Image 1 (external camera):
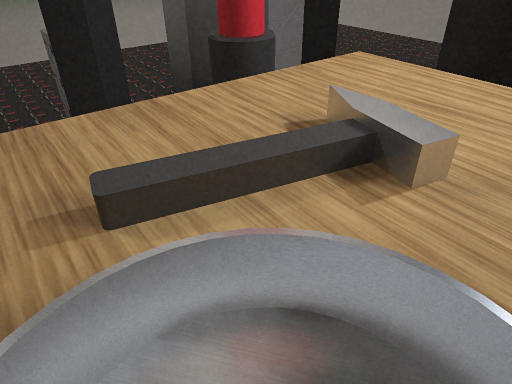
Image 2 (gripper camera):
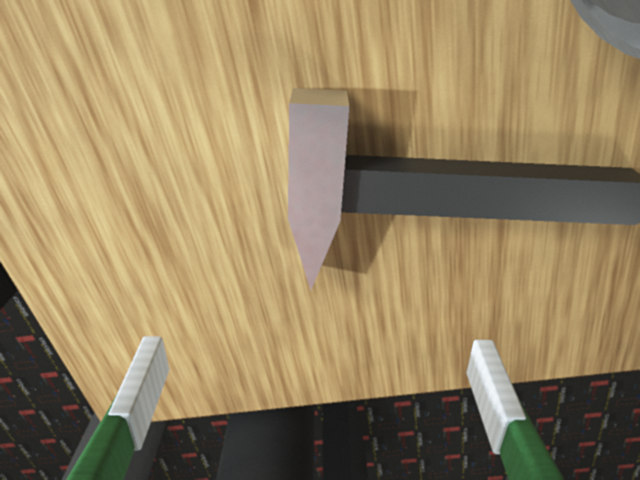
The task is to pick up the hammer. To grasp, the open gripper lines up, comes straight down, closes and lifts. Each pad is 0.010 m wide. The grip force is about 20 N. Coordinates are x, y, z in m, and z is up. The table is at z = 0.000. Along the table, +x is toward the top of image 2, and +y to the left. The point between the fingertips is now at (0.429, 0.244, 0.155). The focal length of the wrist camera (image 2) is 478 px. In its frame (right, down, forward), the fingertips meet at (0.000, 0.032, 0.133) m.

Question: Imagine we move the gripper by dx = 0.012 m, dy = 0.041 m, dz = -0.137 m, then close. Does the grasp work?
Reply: No.

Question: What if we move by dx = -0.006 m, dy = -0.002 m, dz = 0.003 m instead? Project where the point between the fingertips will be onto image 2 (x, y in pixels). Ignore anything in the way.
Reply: (325, 379)

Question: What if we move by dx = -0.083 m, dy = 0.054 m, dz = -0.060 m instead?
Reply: (206, 388)

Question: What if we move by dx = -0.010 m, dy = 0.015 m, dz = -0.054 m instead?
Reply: (281, 271)
